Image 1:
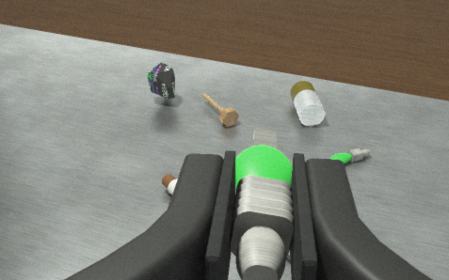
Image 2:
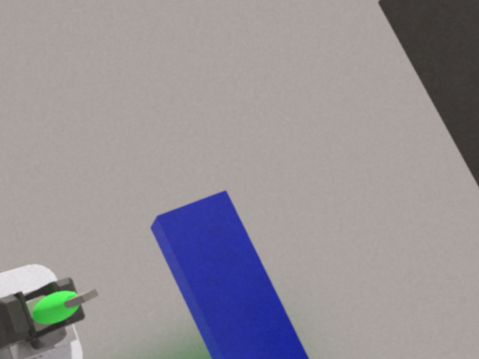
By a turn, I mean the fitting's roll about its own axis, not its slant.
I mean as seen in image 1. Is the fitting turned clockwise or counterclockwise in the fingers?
Clockwise

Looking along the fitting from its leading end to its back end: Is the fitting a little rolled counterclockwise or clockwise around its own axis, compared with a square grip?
Counterclockwise
